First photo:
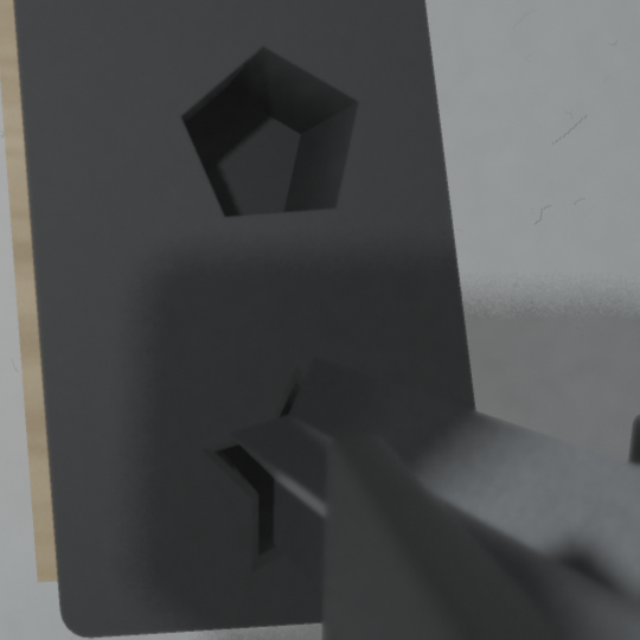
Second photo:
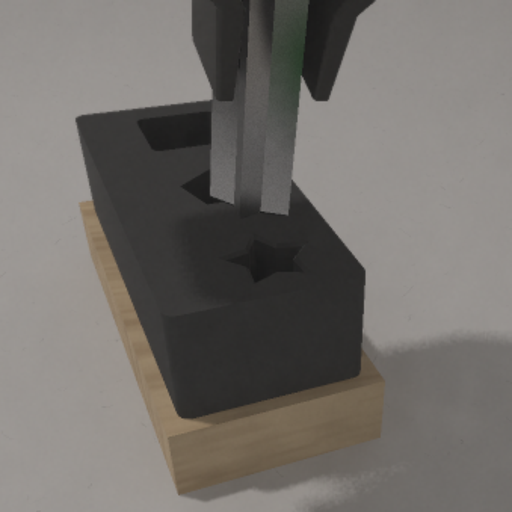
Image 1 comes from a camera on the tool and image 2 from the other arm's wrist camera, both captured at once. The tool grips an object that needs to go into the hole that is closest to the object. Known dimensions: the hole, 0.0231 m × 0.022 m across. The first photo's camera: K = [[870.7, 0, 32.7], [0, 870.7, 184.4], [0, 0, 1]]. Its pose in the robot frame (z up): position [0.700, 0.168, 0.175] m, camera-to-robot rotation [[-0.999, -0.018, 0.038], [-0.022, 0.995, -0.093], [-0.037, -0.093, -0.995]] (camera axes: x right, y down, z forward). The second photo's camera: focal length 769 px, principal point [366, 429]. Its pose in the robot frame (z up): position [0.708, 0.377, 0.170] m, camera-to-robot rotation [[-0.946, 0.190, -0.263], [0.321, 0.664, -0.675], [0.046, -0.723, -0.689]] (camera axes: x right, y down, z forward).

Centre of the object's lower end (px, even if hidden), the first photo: [319, 453]
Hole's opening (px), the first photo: [307, 476]
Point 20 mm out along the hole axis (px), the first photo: [359, 521]
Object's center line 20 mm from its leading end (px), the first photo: [405, 506]
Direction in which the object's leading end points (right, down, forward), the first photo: [-0.07, 0.06, 1.00]
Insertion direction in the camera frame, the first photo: [0.04, 0.09, 0.99]
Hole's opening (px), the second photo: [268, 257]
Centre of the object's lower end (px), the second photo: [253, 203]
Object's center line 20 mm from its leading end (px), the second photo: [257, 129]
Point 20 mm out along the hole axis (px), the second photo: [265, 188]
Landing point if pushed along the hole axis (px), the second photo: [255, 247]
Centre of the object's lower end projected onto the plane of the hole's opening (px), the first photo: [289, 432]

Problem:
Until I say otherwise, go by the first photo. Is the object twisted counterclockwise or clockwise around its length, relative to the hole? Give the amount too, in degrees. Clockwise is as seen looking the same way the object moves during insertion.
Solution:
0°

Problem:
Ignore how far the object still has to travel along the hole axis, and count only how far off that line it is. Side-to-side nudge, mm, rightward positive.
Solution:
2.2 mm

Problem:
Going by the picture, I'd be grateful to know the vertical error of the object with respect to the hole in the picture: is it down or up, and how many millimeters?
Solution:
Up, 5.6 mm

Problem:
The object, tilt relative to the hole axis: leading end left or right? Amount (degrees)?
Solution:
Left, 6°

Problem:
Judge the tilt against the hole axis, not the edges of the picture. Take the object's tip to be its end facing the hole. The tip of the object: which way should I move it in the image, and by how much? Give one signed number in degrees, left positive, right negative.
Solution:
-6°

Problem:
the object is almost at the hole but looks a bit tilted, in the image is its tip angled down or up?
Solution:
its tip is angled up.

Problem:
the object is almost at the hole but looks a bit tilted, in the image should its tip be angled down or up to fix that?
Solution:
its tip should be angled down.
